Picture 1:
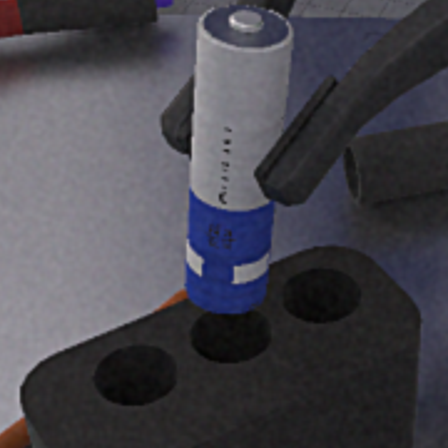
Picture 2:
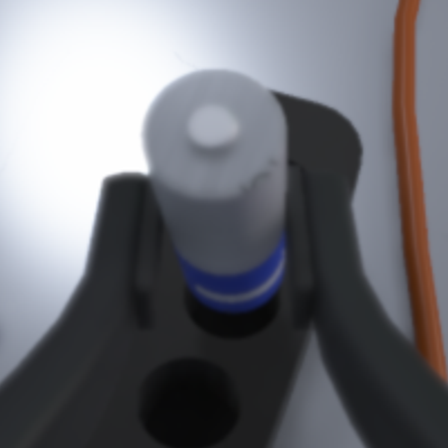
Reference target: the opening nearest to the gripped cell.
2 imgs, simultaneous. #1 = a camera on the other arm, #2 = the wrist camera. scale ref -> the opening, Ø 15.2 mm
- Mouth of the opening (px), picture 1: (231, 333)
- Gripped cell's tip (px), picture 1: (225, 289)
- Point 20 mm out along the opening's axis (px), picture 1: (223, 249)
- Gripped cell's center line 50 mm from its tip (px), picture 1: (246, 25)
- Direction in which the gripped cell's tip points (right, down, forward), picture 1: [-0.12, 0.70, 0.70]
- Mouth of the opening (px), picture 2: (232, 295)
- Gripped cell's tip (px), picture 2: (234, 266)
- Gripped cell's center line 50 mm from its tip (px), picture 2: (211, 131)
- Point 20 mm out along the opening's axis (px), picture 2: (233, 242)
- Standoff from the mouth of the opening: 10.9 mm
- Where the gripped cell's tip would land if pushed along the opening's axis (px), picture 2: (233, 293)
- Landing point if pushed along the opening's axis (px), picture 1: (229, 334)

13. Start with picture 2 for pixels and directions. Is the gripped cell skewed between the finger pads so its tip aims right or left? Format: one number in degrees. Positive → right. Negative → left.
3.0

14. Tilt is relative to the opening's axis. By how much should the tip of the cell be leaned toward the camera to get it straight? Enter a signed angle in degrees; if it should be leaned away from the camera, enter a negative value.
8.1°

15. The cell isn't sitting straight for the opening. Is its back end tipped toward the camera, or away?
Toward

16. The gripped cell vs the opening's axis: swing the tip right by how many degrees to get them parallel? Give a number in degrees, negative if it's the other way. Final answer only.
-2.8

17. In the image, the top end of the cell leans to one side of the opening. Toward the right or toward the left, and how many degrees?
Toward the left, 2.8°

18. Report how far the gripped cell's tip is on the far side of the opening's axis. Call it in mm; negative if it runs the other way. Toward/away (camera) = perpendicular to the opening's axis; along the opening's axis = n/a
0.3
